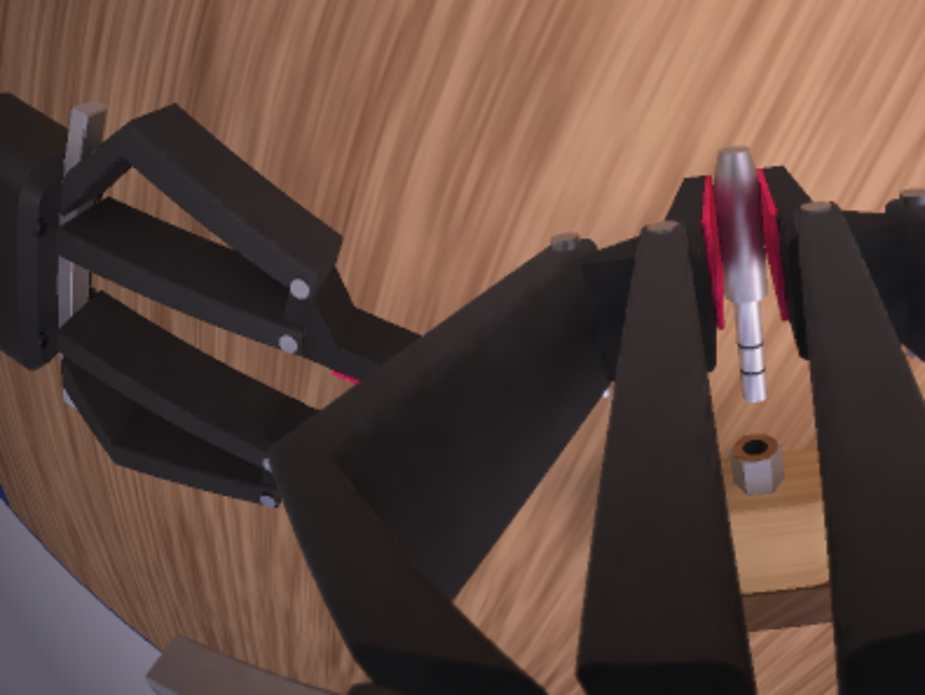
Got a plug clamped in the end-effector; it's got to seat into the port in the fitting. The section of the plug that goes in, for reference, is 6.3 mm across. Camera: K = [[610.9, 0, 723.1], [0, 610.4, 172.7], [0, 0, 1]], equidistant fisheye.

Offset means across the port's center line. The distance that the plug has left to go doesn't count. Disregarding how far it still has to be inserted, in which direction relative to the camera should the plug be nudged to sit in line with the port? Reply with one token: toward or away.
away

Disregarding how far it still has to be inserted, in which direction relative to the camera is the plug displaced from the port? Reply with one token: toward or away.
toward

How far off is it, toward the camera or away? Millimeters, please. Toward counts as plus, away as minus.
+2 mm

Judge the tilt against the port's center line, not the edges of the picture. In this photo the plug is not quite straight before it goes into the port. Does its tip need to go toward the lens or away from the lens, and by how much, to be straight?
Toward the lens, 2.3°

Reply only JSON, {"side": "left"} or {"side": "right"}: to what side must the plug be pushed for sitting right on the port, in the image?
{"side": "left"}

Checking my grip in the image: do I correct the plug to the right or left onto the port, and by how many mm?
Left, 1 mm

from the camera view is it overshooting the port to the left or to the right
to the right
